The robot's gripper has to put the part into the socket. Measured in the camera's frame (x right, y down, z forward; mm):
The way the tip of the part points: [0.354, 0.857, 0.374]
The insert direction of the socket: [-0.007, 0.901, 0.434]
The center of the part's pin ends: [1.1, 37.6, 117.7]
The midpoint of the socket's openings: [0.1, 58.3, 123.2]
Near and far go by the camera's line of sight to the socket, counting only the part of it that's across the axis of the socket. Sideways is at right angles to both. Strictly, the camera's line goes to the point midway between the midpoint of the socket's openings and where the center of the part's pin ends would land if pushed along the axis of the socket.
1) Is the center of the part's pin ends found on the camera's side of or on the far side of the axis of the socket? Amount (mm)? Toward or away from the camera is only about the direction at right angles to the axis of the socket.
Far side, 4 mm

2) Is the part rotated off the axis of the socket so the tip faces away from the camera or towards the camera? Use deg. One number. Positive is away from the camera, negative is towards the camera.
-2

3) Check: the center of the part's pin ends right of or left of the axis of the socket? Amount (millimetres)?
Right, 1 mm

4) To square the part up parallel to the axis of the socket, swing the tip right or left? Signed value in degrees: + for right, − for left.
-21
